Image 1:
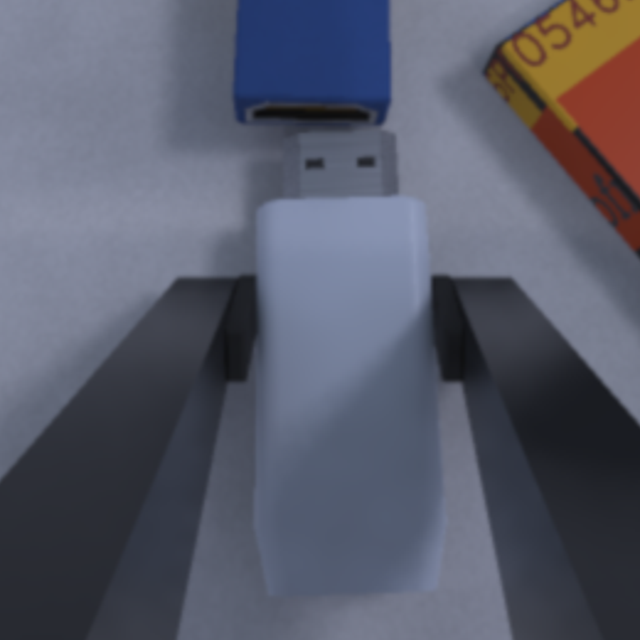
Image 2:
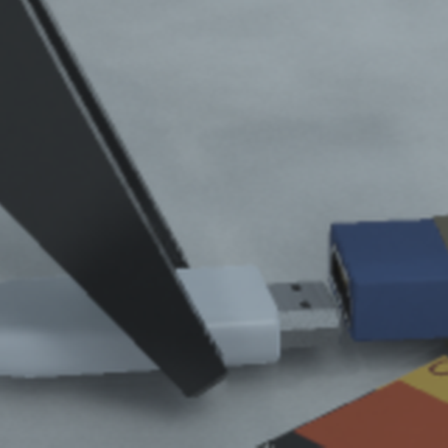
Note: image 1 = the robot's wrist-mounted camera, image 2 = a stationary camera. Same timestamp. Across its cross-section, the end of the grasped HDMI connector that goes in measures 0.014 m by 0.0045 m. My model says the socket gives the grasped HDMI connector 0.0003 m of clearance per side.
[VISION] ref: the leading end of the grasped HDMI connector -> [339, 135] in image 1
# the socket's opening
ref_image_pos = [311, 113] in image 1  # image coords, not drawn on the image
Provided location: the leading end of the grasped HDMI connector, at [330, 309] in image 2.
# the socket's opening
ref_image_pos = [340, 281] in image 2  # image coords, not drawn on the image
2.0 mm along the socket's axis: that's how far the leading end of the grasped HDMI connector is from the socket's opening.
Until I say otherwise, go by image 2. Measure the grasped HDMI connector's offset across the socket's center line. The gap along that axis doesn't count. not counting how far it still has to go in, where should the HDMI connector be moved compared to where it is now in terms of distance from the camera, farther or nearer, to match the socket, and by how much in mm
farther, 2 mm

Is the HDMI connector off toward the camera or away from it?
toward

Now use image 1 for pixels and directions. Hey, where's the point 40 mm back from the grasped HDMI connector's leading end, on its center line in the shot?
[349, 487]

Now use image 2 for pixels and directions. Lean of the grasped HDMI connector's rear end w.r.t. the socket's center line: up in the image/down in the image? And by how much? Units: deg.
down, 0.8 degrees

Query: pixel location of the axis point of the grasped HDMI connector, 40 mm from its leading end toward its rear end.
[47, 326]

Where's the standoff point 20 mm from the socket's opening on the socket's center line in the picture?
[199, 288]

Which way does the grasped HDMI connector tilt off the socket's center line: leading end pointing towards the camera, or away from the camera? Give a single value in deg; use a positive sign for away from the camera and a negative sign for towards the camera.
1.5

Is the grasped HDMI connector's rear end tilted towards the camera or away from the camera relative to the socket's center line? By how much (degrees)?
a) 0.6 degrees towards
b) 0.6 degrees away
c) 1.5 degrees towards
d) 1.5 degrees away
c

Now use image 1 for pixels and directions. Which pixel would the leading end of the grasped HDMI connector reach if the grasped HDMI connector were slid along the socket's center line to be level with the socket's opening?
[339, 120]

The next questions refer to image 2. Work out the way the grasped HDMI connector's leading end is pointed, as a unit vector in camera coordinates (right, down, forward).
[1.00, -0.05, 0.07]

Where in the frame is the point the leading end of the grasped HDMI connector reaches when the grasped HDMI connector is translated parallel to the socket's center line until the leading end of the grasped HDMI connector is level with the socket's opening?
[344, 308]

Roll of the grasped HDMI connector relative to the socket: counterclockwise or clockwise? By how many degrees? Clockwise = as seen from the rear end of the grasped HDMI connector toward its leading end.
counterclockwise, 3.6 degrees

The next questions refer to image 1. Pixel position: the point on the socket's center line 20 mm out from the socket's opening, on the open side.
[309, 276]

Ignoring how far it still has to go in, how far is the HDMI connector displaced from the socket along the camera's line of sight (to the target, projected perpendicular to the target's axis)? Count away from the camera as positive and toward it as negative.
+3 mm

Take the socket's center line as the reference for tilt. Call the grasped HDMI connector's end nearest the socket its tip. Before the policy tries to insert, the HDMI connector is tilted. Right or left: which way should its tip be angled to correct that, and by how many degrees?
Right, 1.7 degrees
